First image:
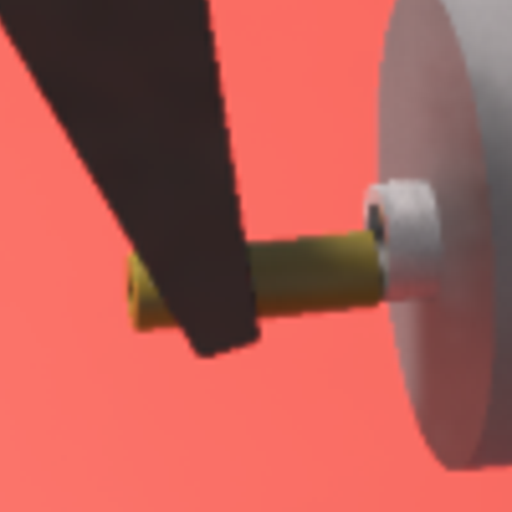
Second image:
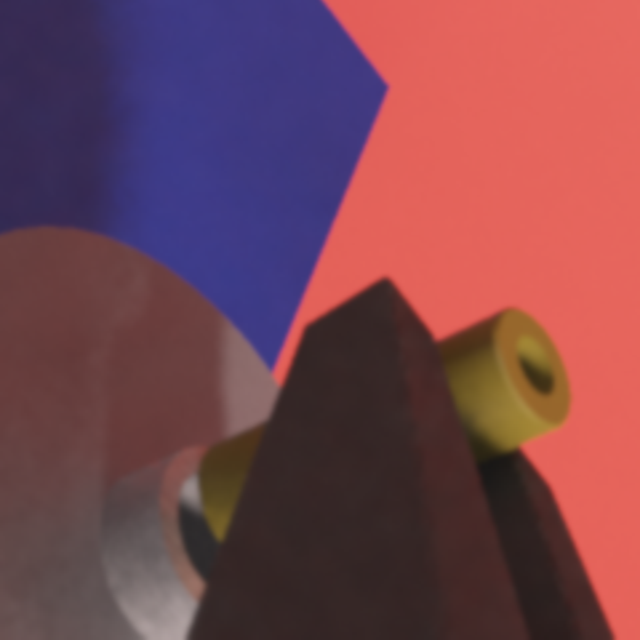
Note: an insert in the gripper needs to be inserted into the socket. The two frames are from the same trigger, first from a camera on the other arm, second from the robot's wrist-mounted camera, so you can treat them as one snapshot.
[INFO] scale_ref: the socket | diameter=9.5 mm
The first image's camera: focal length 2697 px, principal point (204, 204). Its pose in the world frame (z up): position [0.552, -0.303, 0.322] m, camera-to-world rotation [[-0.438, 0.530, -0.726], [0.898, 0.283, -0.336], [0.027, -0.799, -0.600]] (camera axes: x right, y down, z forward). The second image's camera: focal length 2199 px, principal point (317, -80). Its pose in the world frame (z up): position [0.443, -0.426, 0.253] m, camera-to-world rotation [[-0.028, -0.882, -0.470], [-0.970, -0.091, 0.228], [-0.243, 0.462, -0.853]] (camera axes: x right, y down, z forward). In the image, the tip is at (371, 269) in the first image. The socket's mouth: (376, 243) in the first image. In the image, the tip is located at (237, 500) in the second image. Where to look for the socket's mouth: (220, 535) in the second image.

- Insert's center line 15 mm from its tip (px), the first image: (241, 282)
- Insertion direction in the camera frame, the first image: [0.99, -0.08, 0.15]
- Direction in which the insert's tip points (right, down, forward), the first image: [0.98, -0.10, 0.16]
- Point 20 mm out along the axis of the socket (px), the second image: (439, 445)
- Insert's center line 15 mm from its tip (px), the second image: (394, 429)
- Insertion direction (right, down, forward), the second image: [-0.77, 0.44, 0.46]
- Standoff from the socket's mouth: 0 mm
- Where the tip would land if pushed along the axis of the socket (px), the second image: (235, 501)
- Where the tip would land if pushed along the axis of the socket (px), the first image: (374, 268)
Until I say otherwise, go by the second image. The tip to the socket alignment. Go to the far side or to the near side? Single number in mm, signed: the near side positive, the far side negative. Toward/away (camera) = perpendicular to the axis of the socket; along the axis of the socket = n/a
3
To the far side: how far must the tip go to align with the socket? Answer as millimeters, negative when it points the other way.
-3
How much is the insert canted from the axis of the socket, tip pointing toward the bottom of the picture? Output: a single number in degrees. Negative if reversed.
1
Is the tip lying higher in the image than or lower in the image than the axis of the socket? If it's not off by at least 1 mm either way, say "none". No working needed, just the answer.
Higher
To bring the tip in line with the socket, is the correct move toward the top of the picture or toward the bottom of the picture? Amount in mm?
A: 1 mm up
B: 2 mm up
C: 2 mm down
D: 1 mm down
C
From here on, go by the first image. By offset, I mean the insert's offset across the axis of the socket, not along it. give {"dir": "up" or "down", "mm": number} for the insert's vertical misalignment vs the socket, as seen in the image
{"dir": "down", "mm": 3}
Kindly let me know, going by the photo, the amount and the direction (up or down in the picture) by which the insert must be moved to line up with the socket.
Up, 3 mm
